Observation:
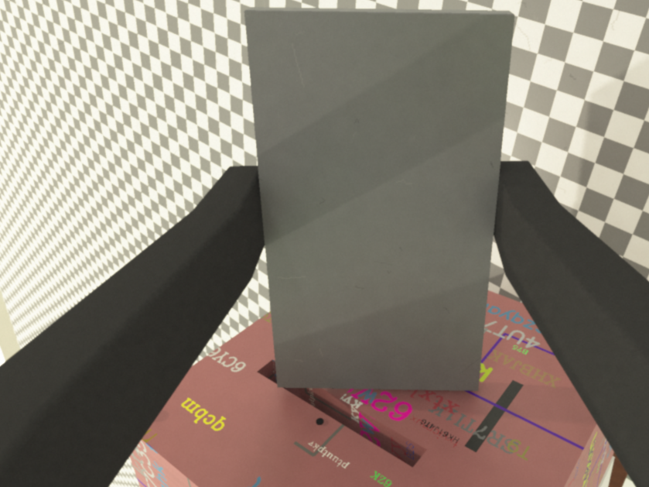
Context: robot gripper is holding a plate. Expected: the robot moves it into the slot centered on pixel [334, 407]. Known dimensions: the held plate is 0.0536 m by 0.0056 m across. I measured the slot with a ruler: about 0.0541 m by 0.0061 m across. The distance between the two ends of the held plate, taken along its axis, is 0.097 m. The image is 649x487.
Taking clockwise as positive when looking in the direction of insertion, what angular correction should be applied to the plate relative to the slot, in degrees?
36°

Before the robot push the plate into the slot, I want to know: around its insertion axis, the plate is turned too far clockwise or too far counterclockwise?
Too far counterclockwise

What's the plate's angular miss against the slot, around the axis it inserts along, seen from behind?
36 degrees counterclockwise

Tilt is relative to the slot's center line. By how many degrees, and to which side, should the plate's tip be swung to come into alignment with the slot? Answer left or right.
2 degrees, right

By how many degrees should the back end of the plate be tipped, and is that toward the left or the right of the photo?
2°, toward the left.

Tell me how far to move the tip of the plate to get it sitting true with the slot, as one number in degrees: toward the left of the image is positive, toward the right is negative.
-2°

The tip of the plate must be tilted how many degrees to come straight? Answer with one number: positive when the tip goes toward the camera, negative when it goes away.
-2°

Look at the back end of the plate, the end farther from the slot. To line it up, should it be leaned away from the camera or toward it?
Toward it

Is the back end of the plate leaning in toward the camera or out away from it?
away

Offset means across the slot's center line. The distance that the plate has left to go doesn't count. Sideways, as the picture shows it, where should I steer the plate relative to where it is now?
Further left

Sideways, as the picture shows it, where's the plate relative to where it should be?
Too far right

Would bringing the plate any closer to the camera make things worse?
No
